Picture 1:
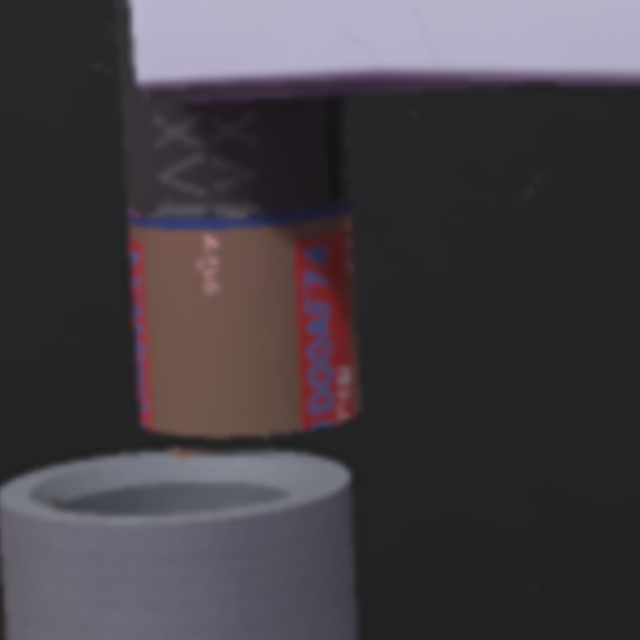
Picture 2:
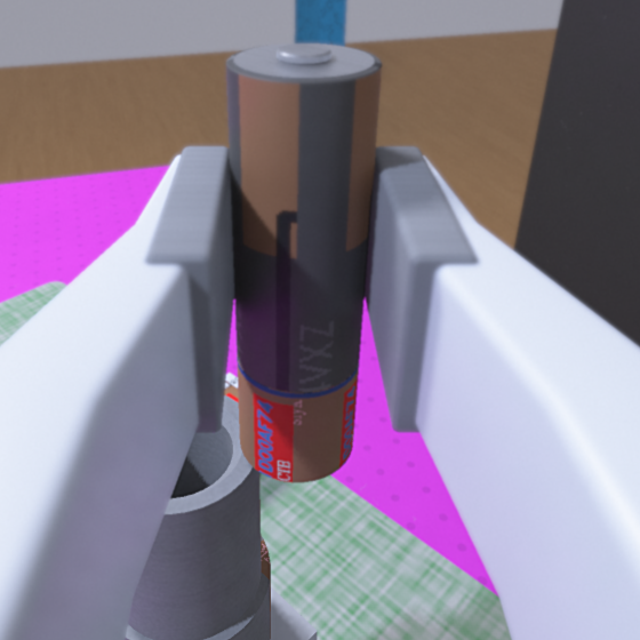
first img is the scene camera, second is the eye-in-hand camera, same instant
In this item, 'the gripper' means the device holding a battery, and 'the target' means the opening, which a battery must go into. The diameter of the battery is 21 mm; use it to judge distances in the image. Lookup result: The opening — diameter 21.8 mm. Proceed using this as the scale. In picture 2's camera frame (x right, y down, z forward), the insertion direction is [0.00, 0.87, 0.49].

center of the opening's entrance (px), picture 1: (172, 484)
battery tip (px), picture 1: (250, 418)
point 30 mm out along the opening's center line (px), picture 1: (153, 144)
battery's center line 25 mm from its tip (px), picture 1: (237, 153)
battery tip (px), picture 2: (296, 439)
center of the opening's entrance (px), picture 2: (174, 443)
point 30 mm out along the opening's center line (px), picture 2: (161, 311)
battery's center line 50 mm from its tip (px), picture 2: (301, 194)
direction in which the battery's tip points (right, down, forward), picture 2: [0.00, 0.87, 0.49]
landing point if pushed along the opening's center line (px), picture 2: (296, 445)
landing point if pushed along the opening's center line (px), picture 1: (251, 434)
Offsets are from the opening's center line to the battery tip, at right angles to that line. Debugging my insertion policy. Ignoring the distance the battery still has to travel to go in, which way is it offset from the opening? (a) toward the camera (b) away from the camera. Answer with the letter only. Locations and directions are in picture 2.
a
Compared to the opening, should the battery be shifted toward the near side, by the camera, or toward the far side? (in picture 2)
Toward the far side, 2.3 mm.
